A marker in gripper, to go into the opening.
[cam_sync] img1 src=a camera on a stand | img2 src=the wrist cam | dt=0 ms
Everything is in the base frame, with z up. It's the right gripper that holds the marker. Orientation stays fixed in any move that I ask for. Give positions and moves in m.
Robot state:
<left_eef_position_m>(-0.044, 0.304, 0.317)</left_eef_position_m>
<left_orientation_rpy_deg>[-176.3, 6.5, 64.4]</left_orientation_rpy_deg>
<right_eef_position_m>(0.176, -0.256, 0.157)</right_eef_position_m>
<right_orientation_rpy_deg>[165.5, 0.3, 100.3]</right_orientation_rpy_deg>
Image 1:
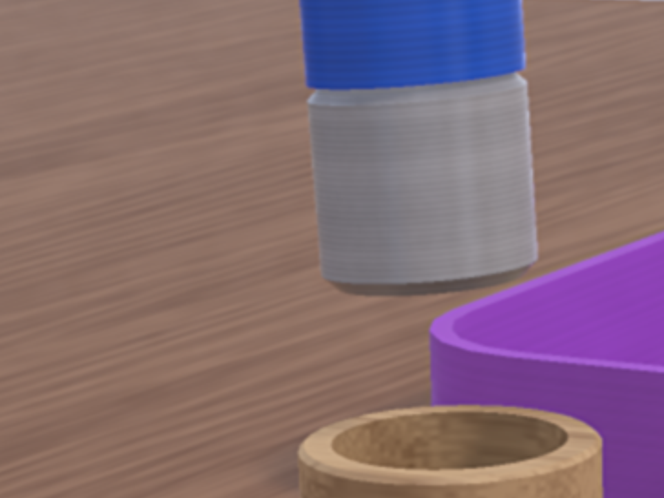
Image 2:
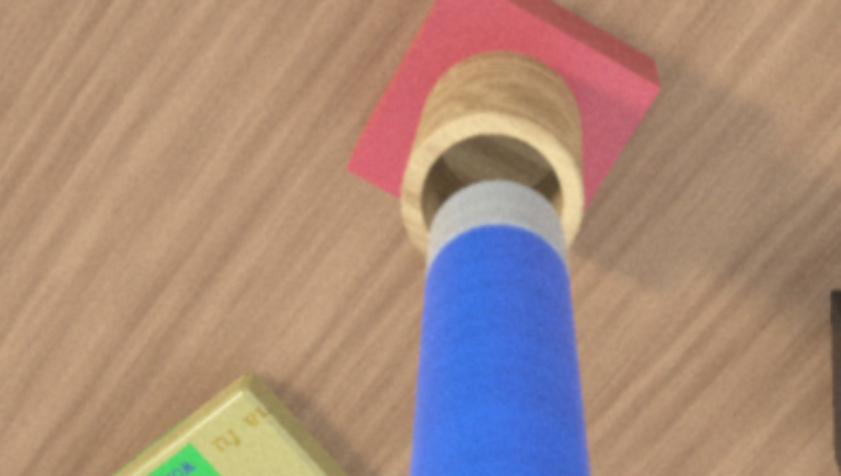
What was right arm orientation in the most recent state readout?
[165.5, 0.3, 100.3]
